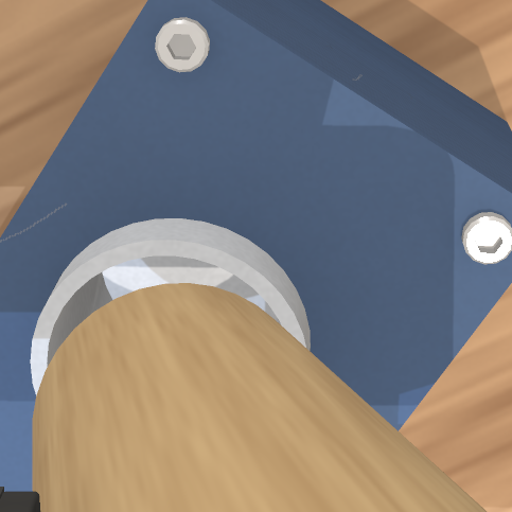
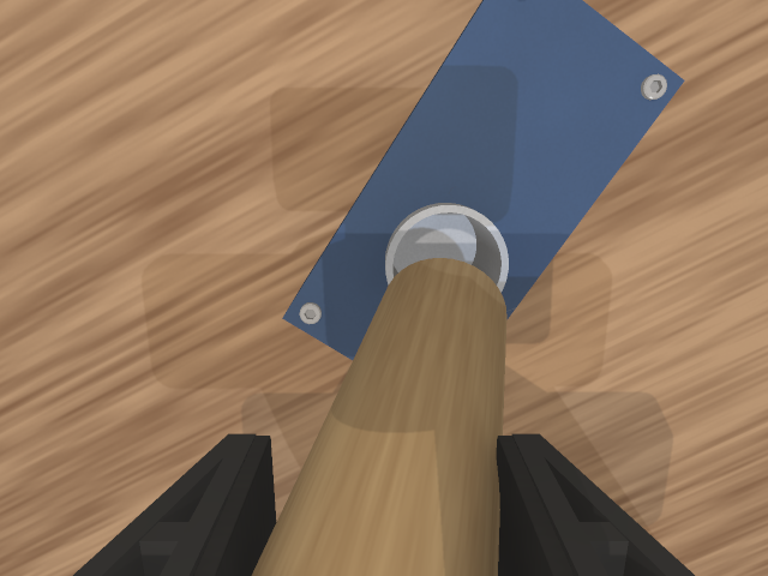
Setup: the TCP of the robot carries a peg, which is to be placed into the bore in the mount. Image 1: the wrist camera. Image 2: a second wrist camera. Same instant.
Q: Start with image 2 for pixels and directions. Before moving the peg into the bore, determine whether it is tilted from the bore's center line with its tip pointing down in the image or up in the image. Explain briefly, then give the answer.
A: Tip at [444, 309]
50 mm back along its center line: [395, 510]
If it were straight, that would be at [502, 432]
The difference has a component of 91.5 px down in the image
At about 7.35 px/mm, that's 91.5 / 7.35 = 12.4 mm
Its back end leans asin(12.4 / 50) = 14° that way, so its tip points up in the image
=> up

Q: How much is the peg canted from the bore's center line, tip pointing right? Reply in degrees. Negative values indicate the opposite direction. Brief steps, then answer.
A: Tip at [444, 309]
50 mm back along its center line: [395, 510]
If it were straight, that would be at [502, 432]
The difference has a component of 100.5 px left
At about 8.32 px/mm, that's 100.5 / 8.32 = 12.1 mm
Its back end leans asin(12.1 / 50) = 14° that way, so its tip points right
=> 14

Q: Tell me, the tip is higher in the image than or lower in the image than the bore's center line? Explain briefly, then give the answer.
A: Tip at [444, 309], bore at [447, 267]
Gap along the axis ≈ 19.2 mm
Pushed straight in, it lands at [434, 287]
Its miss has a component of 20.1 px down in the image
Scale that way ≈ 3.96 px/mm
Offset = 20.1 / 3.96 = 5.1 mm
=> lower

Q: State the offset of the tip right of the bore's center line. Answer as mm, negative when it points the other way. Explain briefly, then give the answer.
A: Tip at [444, 309], bore at [447, 267]
Gap along the axis ≈ 19.2 mm
Pushed straight in, it lands at [434, 287]
Its miss has a component of 12.6 px left
Scale that way ≈ 4.05 px/mm
Offset = 12.6 / 4.05 = 3.1 mm
=> -3.1

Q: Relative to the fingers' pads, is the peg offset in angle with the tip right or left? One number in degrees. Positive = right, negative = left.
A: 13
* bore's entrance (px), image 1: [169, 370]
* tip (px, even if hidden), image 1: [174, 418]
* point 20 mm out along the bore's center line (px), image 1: [141, 471]
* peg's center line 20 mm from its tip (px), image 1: [205, 485]
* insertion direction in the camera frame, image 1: [0.02, -0.29, 0.96]
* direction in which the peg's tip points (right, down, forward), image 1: [-0.23, -0.03, 0.97]
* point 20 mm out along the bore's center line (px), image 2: [460, 286]
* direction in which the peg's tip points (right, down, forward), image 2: [0.23, -0.47, 0.85]
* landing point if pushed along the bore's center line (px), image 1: [196, 327]

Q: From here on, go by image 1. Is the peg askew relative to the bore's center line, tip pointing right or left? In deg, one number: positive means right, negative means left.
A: -10
